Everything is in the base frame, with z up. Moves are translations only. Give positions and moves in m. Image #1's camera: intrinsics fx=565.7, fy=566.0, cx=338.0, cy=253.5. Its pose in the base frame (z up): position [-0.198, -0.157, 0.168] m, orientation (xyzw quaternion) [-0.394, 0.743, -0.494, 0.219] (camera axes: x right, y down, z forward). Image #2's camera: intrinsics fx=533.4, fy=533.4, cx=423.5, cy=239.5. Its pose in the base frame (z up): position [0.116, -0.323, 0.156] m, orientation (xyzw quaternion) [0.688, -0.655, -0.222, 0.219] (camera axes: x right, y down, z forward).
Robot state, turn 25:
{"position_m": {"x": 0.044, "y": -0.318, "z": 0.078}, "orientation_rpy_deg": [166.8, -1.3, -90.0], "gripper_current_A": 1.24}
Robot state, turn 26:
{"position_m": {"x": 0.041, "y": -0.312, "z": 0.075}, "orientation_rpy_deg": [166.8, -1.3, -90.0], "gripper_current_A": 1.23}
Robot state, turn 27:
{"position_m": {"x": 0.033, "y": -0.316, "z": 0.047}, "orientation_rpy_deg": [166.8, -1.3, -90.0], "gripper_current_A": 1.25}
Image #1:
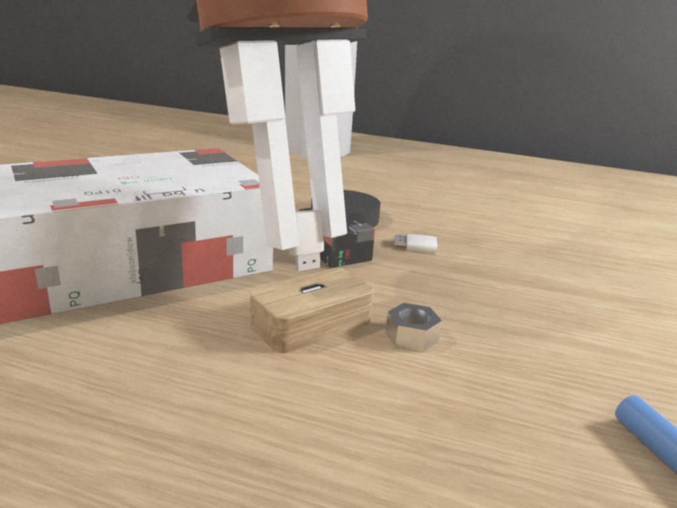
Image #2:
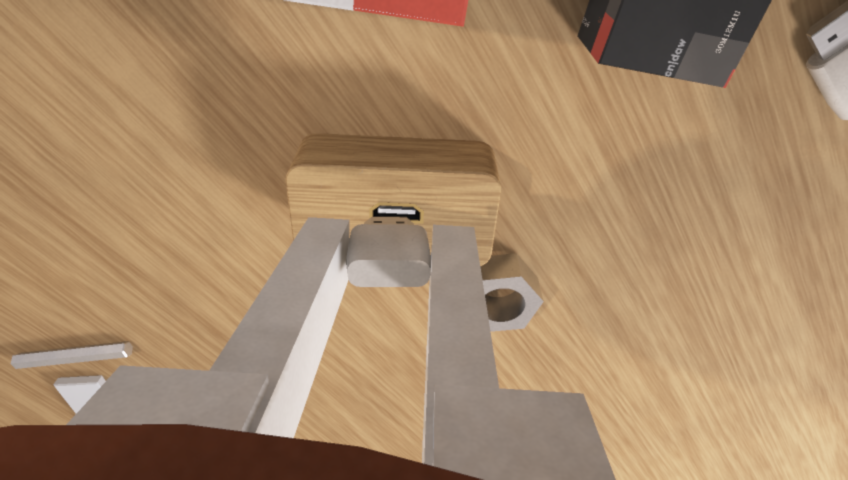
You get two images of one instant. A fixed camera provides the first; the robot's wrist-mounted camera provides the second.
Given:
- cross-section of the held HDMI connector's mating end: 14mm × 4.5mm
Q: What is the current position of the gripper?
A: {"x": 0.033, "y": -0.316, "z": 0.047}
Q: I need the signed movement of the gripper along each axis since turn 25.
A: {"x": -0.011, "y": 0.002, "z": -0.031}
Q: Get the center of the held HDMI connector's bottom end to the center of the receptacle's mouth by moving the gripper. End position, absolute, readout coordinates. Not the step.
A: {"x": 0.030, "y": -0.318, "z": 0.036}
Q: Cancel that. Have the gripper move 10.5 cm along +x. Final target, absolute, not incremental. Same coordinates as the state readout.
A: {"x": 0.138, "y": -0.316, "z": 0.047}
